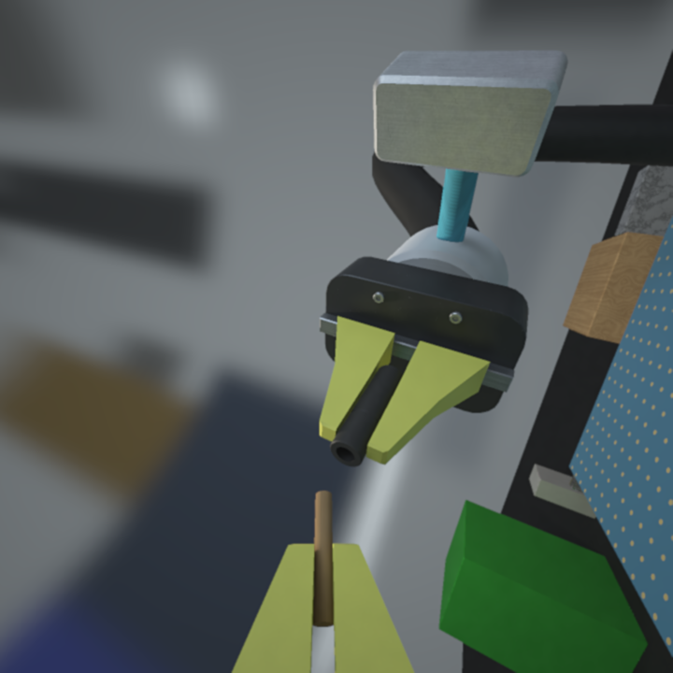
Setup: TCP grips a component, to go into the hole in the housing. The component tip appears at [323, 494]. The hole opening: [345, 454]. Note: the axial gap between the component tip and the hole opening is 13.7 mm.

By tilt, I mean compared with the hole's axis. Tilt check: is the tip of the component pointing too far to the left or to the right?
left
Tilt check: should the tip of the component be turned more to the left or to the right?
right
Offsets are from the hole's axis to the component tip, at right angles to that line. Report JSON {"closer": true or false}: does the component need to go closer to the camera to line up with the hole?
{"closer": true}
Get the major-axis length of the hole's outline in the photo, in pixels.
21 px
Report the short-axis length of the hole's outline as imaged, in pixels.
12 px
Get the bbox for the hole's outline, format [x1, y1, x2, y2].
[336, 446, 354, 462]
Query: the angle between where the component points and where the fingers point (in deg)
14 deg
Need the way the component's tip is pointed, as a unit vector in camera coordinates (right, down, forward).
[-0.02, -0.61, 0.79]
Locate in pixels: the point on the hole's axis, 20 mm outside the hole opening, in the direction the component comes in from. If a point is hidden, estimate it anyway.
[313, 508]
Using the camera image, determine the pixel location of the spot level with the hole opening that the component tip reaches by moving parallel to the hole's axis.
[344, 459]
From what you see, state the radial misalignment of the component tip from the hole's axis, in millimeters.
3 mm
